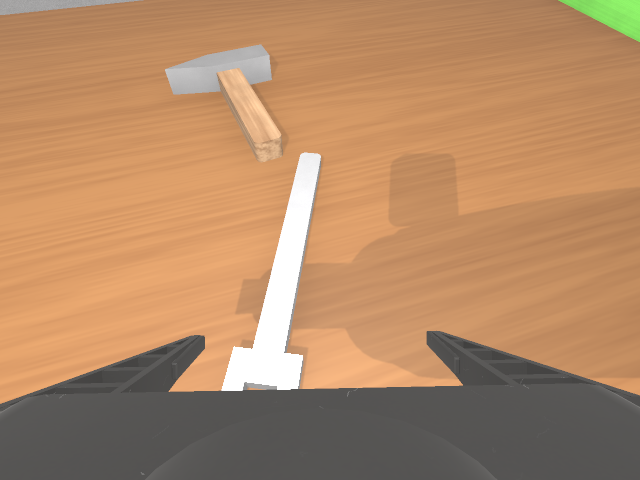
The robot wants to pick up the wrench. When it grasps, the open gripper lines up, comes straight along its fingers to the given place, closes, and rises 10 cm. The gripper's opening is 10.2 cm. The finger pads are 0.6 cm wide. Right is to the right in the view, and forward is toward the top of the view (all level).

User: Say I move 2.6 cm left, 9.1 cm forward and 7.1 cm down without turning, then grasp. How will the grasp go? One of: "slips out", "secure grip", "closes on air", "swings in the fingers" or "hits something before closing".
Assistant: secure grip

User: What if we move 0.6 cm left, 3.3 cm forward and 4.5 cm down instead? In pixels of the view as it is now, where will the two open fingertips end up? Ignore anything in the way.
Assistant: [225, 316] and [389, 314]

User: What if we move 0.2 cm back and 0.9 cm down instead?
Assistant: [209, 352] and [421, 348]

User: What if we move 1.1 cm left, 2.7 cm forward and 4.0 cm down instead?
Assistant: [213, 323] and [383, 320]

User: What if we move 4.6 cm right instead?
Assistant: [304, 341] and [524, 337]
